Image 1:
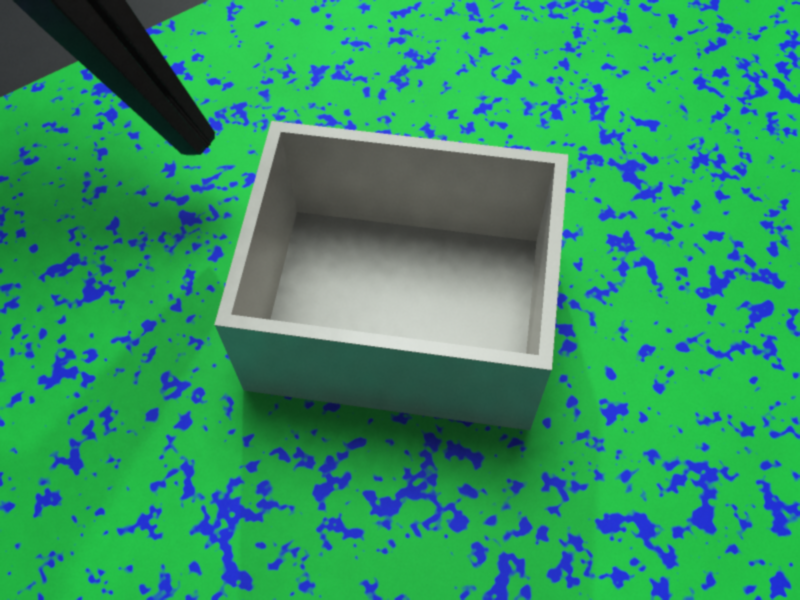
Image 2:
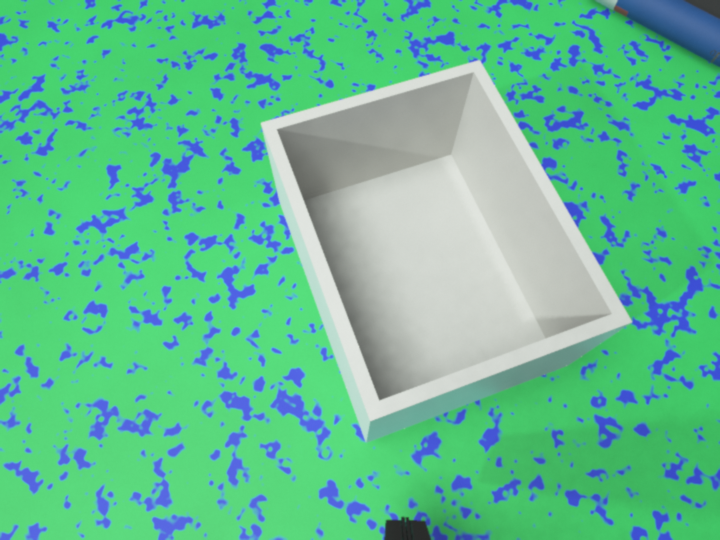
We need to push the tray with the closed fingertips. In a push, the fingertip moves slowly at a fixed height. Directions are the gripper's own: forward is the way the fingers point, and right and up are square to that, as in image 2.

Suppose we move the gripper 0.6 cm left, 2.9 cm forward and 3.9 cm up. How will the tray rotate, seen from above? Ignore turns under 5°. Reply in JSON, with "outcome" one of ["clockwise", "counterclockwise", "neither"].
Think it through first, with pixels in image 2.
The push goes from [404, 534] to [382, 357].
In image 2, it goes mostly up.
The center of mass is at [421, 257]. Projected to the push's height, it's at [424, 244].
The push's line passes left of the center of mass.
Pushing up, left of the center of mass, turns it clockwise.
Answer: {"outcome": "clockwise"}
